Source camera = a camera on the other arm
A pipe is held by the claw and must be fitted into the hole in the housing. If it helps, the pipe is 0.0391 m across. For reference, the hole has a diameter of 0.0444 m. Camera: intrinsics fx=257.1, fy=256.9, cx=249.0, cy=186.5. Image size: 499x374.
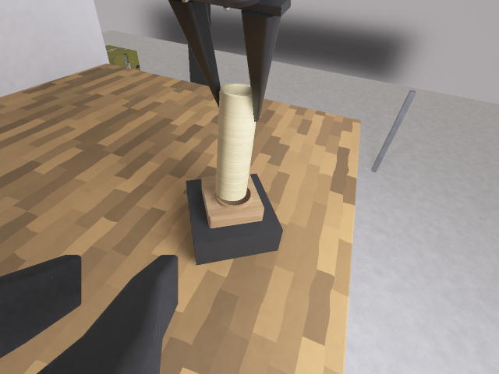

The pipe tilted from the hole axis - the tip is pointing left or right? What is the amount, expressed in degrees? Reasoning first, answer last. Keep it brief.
Tip at (231, 190)
50 mm back along its center line: (234, 157)
If it were straight, that would be at (232, 158)
The difference has a component of 1.3 px right
At about 0.88 px/mm, that's 1.3 / 0.88 = 1.5 mm
Its upper end leans asin(1.5 / 50) = 2° that way, so its tip points left
Answer: 2° left
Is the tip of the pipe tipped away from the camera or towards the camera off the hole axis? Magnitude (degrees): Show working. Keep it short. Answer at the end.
If it were straight, the pipe would be seen about 48° from end-on
It's seen about 51° from end-on
Its upper end leans 51 - 48 = 3° away from the camera, so its tip points towards the camera
Answer: 3° towards
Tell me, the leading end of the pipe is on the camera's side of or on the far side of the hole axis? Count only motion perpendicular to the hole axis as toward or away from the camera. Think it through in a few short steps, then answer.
Tip at (231, 190), hole at (233, 193)
Gap along the axis ≈ 9.2 mm
Pushed straight in, it lands at (230, 196)
Its miss has a component of 3.1 px towards the camera
Scale that way ≈ 0.52 px/mm
Offset = 3.1 / 0.52 = 6.0 mm
Answer: Camera's side
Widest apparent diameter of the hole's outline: 34 px
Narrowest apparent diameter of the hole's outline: 23 px
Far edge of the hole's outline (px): (234, 182)
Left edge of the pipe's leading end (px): (215, 189)
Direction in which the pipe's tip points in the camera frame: [-0.11, 0.78, 0.61]
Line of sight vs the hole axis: 48°
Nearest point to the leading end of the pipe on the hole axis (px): (234, 187)
